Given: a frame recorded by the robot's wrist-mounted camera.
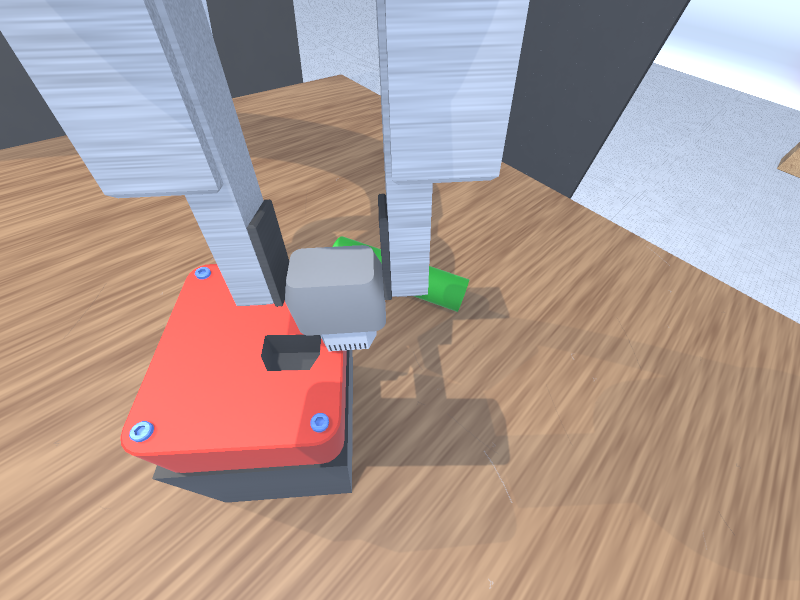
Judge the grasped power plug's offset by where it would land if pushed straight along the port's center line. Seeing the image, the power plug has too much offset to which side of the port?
The right
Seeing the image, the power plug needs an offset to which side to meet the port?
The left
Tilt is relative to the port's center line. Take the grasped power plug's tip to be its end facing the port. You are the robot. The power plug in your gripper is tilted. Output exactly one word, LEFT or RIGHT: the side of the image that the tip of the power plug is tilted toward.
RIGHT
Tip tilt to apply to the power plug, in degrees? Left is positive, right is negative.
+6.1°
